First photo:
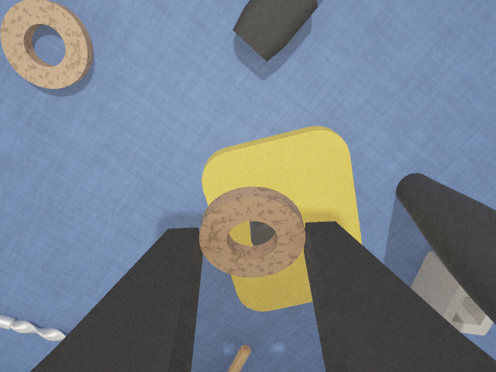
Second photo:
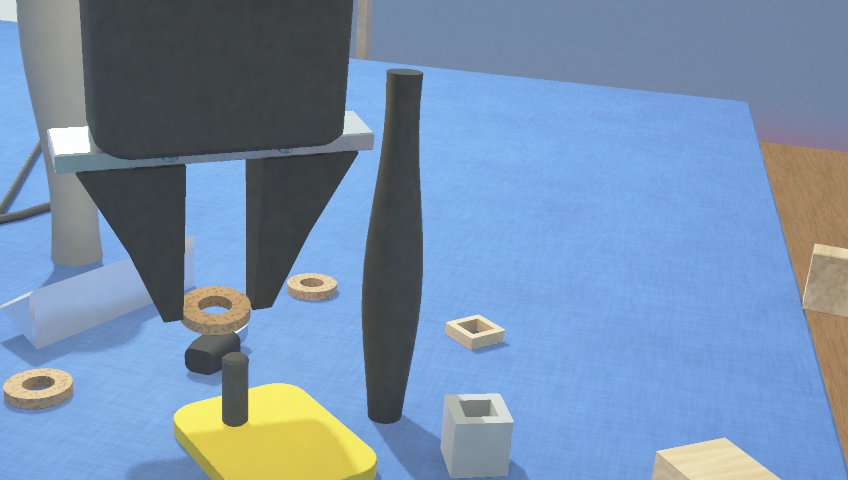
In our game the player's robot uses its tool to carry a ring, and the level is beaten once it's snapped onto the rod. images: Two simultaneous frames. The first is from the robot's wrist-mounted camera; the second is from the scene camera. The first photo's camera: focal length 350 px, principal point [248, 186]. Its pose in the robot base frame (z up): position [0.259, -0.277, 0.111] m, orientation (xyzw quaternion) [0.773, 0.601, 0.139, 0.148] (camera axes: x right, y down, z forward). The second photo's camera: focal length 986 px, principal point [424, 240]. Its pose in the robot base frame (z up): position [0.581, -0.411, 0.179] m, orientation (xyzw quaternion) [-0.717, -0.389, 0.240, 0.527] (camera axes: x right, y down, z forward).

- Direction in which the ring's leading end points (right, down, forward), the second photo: [-0.11, 0.87, 0.48]
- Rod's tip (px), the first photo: [267, 239]
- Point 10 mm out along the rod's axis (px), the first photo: [270, 261]
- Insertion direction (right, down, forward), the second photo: [-0.07, 0.94, 0.33]
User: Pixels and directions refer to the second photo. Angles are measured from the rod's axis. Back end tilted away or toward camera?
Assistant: toward
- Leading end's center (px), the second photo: [215, 315]
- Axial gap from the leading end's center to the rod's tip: 0.011 m
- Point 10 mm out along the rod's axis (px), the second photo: [235, 329]
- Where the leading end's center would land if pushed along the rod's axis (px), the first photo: [249, 206]
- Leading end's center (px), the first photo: [251, 227]
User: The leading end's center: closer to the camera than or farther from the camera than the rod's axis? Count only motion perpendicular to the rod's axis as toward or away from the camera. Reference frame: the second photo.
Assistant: Farther
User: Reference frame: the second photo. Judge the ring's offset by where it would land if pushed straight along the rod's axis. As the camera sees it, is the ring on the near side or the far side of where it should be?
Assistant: the far side
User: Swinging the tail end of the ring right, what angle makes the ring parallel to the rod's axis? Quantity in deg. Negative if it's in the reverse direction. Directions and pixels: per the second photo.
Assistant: -1
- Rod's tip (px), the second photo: [235, 356]
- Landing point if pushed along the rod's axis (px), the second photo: [215, 345]
